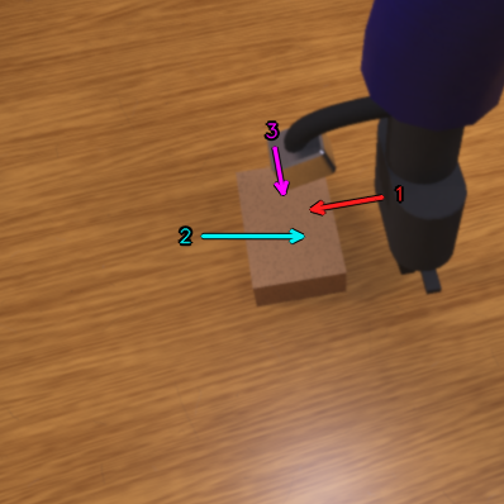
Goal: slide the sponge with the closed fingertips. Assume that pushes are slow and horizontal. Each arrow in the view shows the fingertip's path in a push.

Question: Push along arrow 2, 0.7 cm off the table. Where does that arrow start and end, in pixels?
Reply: From [203, 236] to [301, 236]

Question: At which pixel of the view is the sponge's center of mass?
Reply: [290, 231]

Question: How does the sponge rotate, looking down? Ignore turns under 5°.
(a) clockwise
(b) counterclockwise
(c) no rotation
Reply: c
